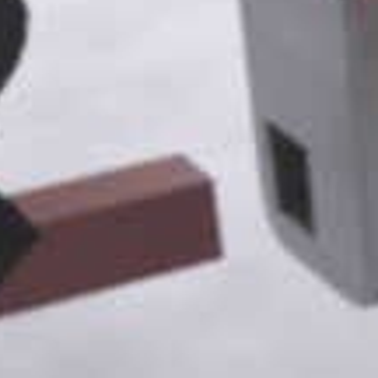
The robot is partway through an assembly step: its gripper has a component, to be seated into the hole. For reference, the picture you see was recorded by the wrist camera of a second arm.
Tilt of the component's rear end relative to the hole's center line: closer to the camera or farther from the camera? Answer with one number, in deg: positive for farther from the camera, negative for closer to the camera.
0
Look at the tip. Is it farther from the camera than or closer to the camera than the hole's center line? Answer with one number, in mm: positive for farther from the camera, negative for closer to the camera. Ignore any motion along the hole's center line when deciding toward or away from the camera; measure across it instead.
0.4
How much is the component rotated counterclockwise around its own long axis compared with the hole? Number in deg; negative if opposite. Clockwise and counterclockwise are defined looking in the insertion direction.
0
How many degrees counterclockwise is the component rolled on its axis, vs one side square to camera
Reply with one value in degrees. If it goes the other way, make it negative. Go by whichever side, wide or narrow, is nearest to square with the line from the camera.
-24
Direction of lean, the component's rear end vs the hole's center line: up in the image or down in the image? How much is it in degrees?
0 deg
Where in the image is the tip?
(202, 205)
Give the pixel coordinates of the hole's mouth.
(290, 181)
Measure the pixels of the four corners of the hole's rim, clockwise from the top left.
(266, 121), (306, 150), (315, 241), (276, 209)
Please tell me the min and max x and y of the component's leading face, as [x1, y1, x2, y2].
[181, 152, 224, 258]
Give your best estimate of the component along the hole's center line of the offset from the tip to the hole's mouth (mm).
11.6
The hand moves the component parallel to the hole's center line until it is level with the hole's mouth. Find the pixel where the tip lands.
(290, 183)
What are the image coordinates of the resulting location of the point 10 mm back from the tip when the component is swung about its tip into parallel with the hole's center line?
(125, 225)
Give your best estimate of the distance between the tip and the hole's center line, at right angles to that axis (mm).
0.5
